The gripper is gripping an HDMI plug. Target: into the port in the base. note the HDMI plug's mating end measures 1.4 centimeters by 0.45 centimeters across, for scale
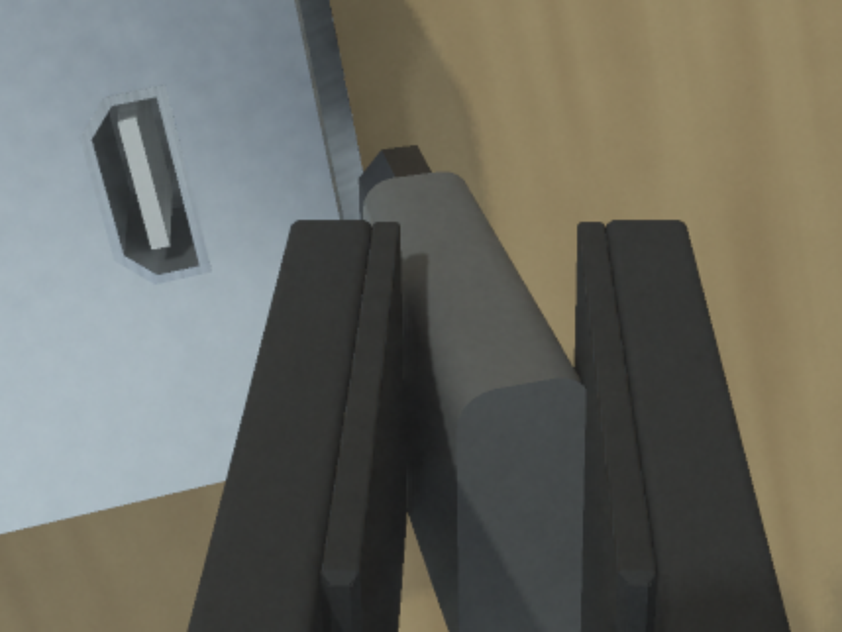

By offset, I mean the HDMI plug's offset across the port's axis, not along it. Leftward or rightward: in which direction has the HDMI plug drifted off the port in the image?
Rightward

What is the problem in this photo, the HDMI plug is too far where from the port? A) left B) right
B

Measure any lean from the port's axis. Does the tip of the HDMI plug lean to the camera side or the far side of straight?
It leans to the far side, by 4°.

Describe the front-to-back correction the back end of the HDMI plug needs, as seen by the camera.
Leaning away from the camera

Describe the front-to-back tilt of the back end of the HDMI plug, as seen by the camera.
Leaning toward the camera

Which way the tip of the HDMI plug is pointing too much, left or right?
It points too much to the left.

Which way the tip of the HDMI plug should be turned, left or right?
It should be turned to the right.

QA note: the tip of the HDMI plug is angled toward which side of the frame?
Left

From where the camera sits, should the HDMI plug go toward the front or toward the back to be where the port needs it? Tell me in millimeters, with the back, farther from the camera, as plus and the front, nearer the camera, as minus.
-4 mm

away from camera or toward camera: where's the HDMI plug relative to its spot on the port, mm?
away from camera, 4 mm

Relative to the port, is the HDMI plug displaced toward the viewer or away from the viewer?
Away from the viewer

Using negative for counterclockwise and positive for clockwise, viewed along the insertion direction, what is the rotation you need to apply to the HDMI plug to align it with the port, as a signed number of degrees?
-8°
